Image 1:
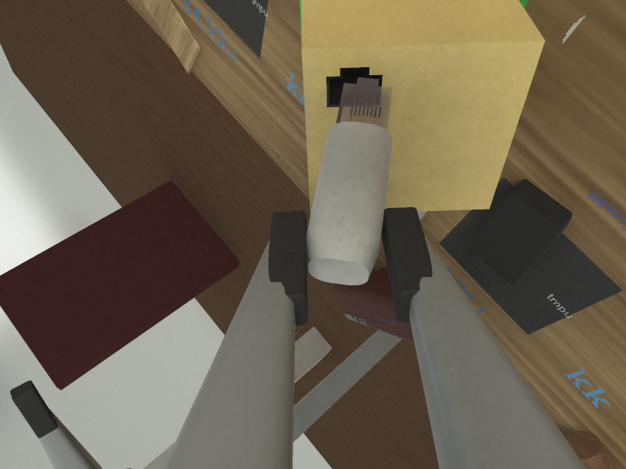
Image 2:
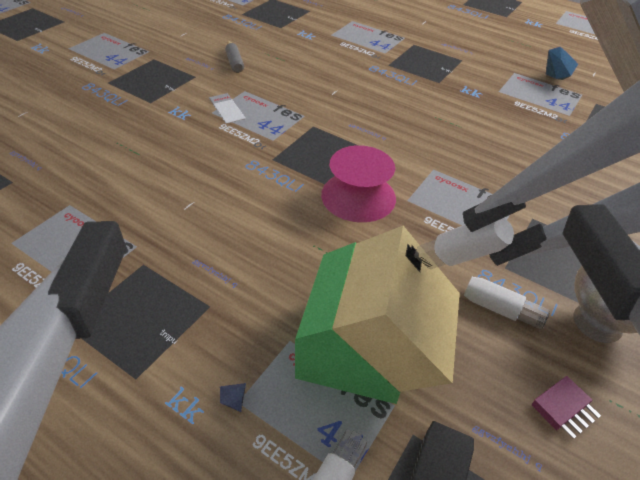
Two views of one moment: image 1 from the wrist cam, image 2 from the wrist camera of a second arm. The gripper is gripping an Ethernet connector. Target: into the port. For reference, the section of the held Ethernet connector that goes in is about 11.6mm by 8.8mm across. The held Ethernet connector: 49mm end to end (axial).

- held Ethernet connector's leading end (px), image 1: (367, 94)
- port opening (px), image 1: (353, 91)
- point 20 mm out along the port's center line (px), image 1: (360, 140)
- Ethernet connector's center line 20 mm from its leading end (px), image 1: (356, 158)
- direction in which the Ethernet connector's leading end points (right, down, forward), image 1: [0.16, -0.86, 0.48]
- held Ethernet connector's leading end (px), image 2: (423, 258)
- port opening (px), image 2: (413, 258)
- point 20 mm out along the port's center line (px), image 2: (449, 246)
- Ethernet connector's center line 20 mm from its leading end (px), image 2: (453, 247)
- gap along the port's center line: 4 mm
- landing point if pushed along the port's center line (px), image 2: (417, 260)
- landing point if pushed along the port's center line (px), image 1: (366, 86)
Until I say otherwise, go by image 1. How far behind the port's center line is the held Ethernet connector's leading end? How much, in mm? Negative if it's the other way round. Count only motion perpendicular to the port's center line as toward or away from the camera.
-1
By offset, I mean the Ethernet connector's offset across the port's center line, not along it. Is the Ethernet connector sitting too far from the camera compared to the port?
No
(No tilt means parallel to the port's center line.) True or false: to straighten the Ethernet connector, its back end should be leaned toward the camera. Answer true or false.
true
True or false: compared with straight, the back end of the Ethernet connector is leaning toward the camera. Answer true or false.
false
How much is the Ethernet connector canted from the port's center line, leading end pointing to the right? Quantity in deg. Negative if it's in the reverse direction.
13
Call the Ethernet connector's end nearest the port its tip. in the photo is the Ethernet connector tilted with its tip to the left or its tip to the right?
right
